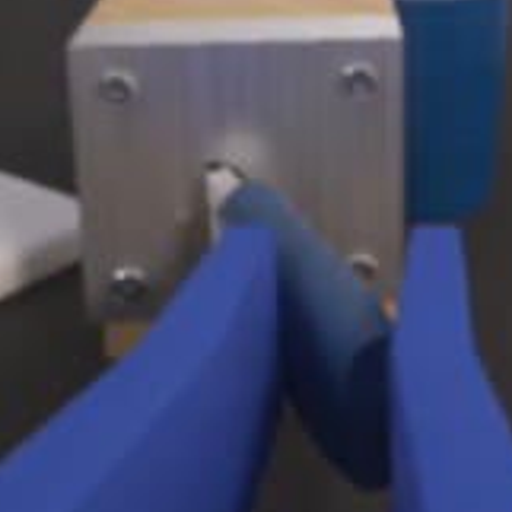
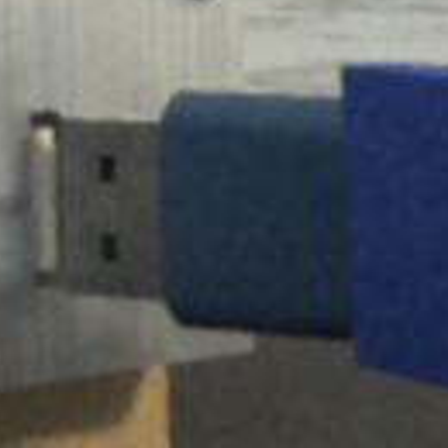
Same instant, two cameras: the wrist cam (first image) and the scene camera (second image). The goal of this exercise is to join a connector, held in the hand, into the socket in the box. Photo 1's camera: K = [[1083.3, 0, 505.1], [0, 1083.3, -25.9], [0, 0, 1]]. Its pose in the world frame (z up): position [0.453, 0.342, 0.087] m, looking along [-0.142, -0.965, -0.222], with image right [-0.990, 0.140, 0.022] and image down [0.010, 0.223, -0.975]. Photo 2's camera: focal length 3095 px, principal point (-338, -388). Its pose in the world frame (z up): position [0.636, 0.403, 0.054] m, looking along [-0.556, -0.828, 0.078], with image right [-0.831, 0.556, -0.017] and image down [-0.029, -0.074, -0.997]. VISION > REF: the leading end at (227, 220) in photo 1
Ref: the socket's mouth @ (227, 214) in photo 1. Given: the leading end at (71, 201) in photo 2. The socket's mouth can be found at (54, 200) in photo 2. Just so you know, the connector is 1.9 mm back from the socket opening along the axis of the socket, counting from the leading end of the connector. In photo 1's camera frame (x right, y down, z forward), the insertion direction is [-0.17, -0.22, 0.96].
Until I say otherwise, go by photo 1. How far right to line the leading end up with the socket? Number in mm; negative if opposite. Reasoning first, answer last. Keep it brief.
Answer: Leading end at (227, 220), socket at (227, 214)
Gap along the axis ≈ 1.9 mm
Pushed straight in, it lands at (228, 213)
Its miss has a component of 1.2 px right
Scale that way ≈ 7.98 px/mm
Offset = 1.2 / 7.98 = 0.2 mm
=> -0.2
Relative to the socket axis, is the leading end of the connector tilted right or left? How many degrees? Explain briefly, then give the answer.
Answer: Leading end at (227, 220)
30 mm back along its center line: (317, 334)
If it were straight, that would be at (206, 351)
The difference has a component of 108.4 px right
At about 9.94 px/mm, that's 108.4 / 9.94 = 10.9 mm
Its back end leans asin(10.9 / 30) = 21° that way, so its leading end points left
=> 21 degrees left
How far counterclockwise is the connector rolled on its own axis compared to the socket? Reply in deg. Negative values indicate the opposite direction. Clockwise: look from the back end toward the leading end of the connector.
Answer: 1
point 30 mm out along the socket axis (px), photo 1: (206, 342)
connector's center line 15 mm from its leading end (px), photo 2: (248, 212)
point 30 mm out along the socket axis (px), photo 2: (337, 233)
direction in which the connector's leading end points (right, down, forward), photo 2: [-0.84, 0.05, 0.54]
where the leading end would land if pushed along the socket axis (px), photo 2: (56, 199)
